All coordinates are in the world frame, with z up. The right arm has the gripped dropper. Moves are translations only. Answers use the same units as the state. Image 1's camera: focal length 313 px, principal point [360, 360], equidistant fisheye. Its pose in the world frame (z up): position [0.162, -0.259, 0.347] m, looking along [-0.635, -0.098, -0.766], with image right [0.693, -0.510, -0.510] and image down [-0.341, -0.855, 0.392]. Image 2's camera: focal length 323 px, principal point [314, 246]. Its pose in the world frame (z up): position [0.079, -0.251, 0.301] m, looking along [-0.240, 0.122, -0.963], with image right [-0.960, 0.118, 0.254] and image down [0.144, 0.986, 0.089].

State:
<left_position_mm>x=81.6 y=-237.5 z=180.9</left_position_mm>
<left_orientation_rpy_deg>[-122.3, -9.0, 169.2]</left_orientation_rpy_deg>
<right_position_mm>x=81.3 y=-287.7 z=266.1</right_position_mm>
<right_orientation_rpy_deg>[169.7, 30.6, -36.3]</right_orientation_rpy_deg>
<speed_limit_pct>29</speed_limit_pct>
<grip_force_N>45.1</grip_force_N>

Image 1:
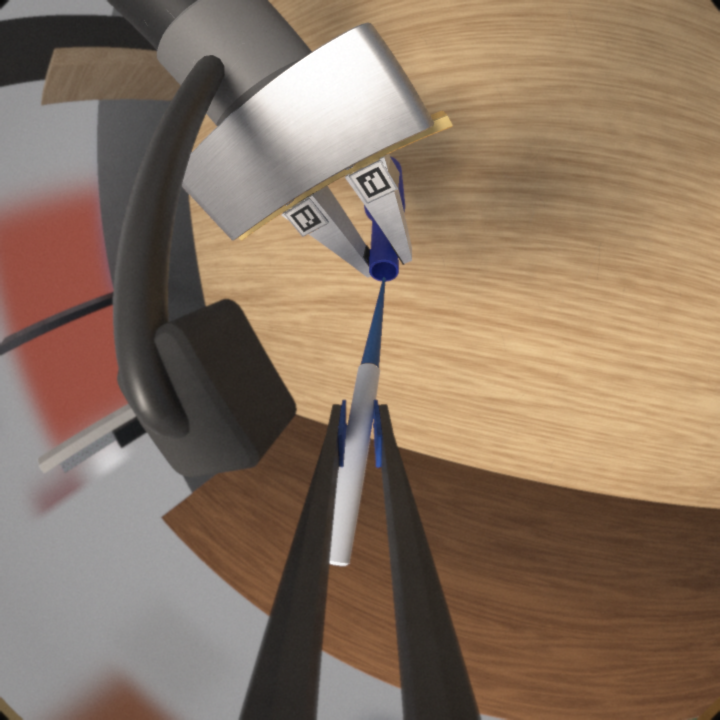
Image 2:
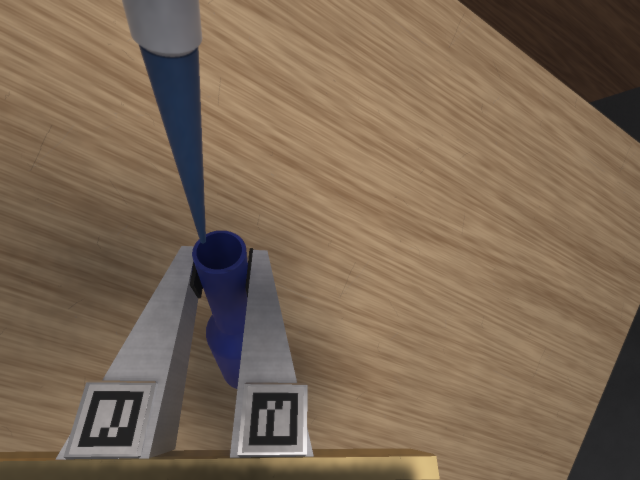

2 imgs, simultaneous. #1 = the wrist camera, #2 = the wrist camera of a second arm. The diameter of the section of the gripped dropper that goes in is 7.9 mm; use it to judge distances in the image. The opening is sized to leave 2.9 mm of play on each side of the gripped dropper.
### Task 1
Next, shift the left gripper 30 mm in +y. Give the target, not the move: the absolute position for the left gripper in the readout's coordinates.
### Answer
x=81.6 y=-207.5 z=180.9

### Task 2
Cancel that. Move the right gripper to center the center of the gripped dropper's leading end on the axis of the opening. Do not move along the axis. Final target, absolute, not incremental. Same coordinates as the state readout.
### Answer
x=77.9 y=-290.3 z=263.9

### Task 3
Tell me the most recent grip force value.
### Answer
45.1 N
